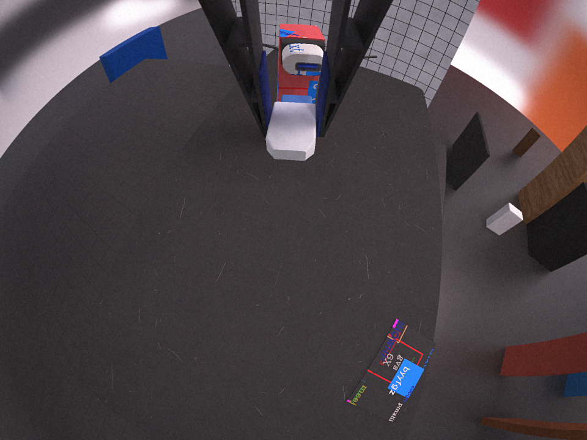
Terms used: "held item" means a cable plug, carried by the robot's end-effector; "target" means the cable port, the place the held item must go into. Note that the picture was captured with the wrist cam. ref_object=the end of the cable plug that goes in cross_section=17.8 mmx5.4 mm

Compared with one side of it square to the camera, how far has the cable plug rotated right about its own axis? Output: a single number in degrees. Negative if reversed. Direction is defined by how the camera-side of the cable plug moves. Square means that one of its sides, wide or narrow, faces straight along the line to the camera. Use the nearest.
-5
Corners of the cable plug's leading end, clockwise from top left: (281, 94), (312, 95), (311, 103), (281, 101)
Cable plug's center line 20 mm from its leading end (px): (293, 119)
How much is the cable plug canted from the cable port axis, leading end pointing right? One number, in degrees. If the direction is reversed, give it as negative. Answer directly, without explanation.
+8
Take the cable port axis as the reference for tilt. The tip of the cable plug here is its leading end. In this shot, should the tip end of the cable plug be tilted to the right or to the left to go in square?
It should be tilted to the left.
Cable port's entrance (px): (308, 67)
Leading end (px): (296, 98)
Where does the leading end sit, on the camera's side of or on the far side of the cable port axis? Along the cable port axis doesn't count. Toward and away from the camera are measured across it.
Camera's side
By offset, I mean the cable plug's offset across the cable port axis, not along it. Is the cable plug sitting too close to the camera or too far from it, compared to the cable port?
Too close
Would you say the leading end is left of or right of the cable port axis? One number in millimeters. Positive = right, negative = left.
-11
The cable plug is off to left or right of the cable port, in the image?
Left
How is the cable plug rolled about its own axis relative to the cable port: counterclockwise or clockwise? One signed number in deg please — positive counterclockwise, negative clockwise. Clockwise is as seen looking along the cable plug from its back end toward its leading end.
+4
